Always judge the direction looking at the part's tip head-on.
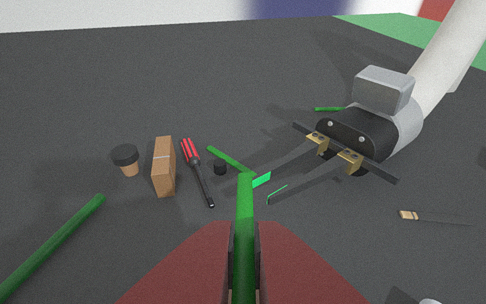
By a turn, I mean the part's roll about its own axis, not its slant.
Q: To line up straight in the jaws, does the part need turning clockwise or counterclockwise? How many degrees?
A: Clockwise, 17°

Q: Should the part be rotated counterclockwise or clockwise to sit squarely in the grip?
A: Clockwise
